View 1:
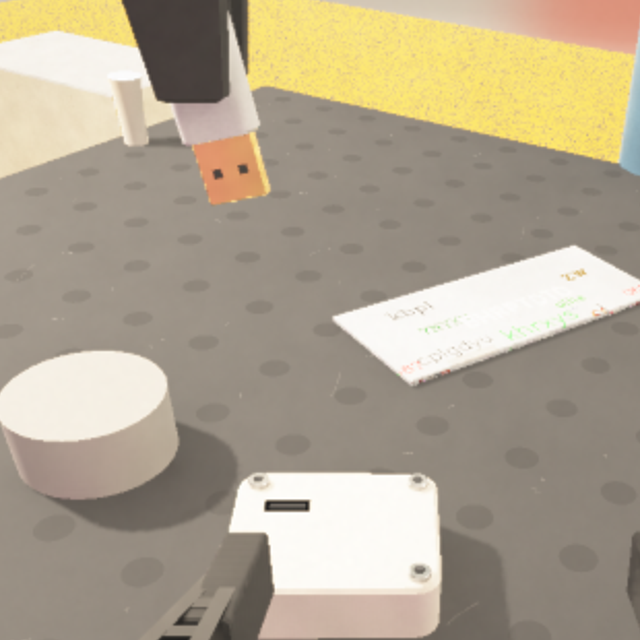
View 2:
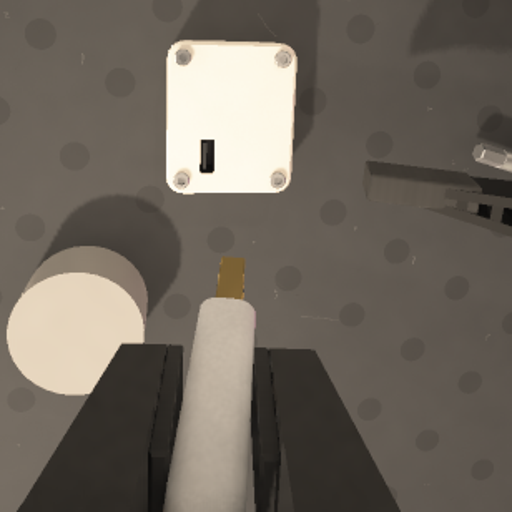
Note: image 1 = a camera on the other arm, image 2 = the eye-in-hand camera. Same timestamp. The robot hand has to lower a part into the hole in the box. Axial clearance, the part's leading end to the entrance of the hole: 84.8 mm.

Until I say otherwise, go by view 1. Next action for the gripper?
Tilt the part's rear end 10° right and 13° to the near side, pivoting on its leading end. Shift the part 2.5 mm right and 0.6 mm to the near side. Then slide it straight in.
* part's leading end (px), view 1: [241, 198]
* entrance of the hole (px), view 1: [287, 505]
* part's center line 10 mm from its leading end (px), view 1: [226, 147]
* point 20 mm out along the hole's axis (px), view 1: [280, 447]
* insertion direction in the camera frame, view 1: [-0.05, 0.76, 0.64]
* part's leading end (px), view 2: [232, 281]
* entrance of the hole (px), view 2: [207, 156]
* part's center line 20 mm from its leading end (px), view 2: [222, 371]
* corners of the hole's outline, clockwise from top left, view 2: [200, 139], [214, 139], [213, 173], [199, 173]
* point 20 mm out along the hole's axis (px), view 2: [210, 172]
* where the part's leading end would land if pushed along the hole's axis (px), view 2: [206, 163]
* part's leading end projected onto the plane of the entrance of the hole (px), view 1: [277, 505]
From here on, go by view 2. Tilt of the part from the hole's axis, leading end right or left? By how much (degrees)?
13° right
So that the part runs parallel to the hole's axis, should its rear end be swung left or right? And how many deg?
13° right
